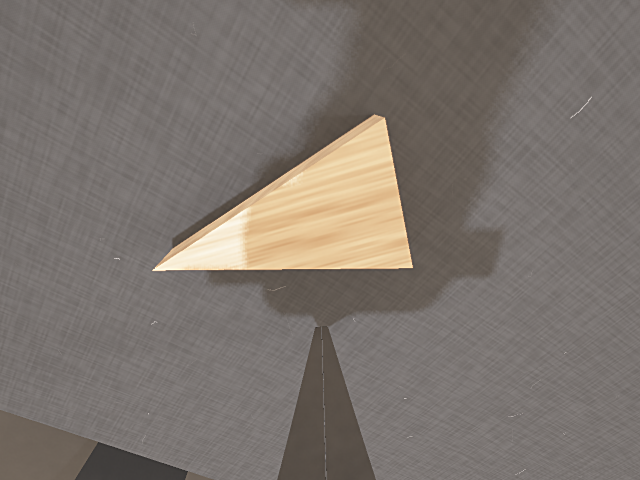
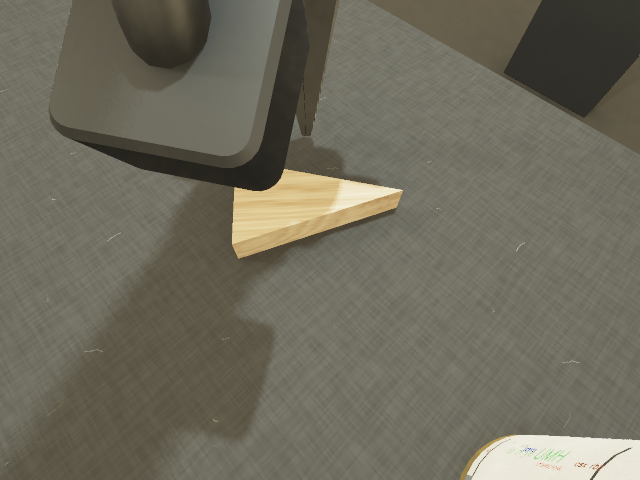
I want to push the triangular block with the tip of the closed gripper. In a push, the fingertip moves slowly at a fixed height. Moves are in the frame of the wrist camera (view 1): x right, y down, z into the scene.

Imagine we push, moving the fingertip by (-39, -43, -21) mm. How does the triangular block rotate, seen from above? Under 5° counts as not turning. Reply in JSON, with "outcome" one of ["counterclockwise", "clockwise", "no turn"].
{"outcome": "clockwise"}
